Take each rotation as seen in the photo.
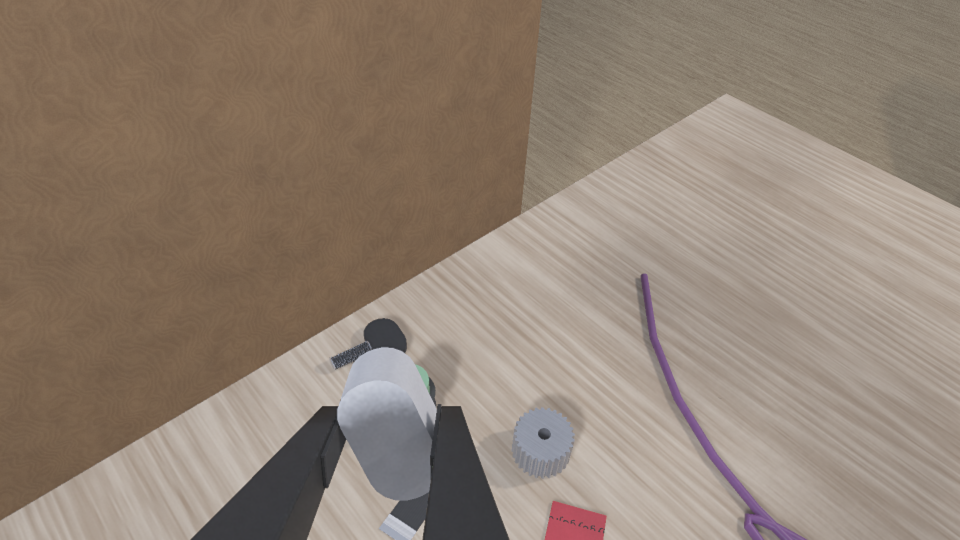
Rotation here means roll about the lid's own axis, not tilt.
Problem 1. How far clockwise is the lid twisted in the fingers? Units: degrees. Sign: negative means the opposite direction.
-22
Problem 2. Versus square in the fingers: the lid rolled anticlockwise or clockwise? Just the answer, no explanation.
anticlockwise
